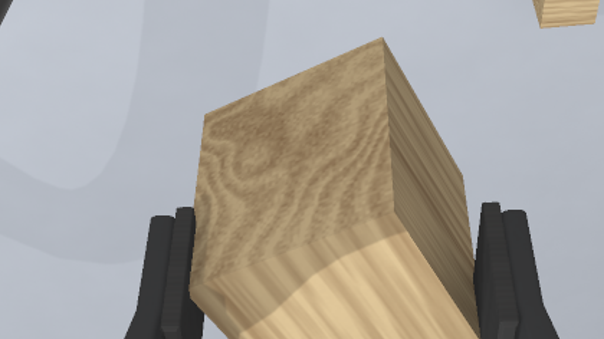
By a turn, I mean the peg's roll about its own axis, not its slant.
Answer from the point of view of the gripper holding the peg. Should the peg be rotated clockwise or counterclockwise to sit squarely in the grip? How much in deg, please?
Clockwise, 27°

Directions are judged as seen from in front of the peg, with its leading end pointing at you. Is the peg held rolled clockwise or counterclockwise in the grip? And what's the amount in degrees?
Clockwise, 27°

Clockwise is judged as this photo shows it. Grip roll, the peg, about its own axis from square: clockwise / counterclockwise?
Counterclockwise

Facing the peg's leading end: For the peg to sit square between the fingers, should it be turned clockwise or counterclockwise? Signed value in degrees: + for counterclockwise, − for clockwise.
27
